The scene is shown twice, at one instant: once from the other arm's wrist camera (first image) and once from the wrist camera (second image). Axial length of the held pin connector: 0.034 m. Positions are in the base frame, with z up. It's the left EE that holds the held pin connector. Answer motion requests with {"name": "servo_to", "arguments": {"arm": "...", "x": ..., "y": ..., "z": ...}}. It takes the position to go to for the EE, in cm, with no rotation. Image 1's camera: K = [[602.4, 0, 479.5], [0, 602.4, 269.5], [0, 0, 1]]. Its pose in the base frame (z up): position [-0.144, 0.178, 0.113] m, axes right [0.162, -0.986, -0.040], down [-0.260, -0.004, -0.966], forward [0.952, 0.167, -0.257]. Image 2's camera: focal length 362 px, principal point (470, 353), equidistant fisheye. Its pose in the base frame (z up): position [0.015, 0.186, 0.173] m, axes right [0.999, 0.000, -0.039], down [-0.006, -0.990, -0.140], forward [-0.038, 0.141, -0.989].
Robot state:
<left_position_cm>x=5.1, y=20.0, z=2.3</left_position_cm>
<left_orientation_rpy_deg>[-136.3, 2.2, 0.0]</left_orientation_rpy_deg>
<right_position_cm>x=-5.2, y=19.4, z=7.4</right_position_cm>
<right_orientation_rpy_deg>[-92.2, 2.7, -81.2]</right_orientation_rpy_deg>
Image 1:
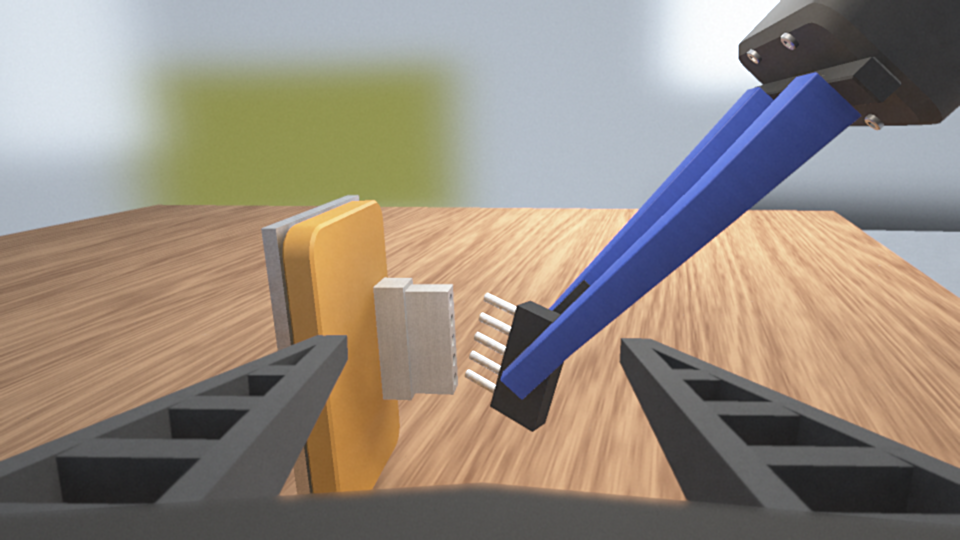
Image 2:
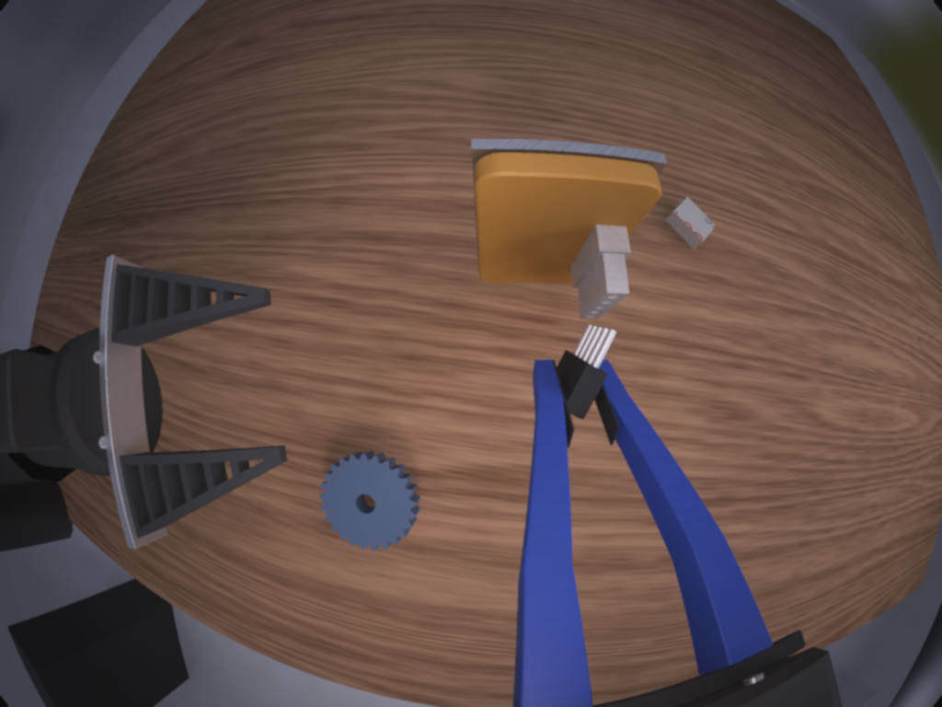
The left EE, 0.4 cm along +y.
{"name": "servo_to", "arguments": {"arm": "left", "x": 5.1, "y": 20.4, "z": 2.3}}

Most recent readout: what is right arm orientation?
[-92.2, 2.7, -81.2]
